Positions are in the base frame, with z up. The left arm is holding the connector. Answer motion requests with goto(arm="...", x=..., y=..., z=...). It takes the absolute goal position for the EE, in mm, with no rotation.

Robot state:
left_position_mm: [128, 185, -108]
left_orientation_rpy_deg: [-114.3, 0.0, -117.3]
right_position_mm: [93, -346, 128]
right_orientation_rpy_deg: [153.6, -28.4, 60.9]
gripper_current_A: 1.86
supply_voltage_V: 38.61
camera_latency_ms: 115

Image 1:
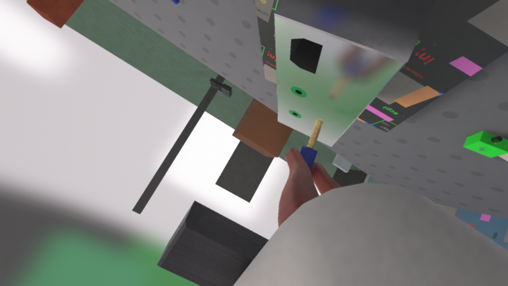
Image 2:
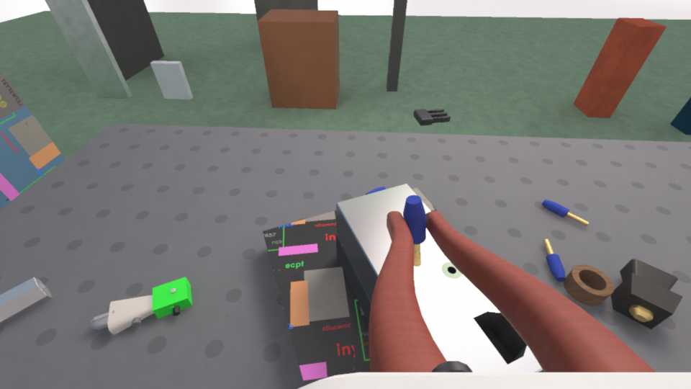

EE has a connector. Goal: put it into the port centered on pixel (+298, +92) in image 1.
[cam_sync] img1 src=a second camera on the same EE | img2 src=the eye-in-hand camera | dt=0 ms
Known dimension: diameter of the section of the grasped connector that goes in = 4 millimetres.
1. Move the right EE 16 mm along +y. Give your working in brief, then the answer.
Now at [93, -346, 128]
Move by [0, 16, 0]
x: 93 + 0 = 93
y: -346 + 16 = -330
z: 128 + 0 = 128
Final answer: goto(arm="right", x=93, y=-330, z=128)
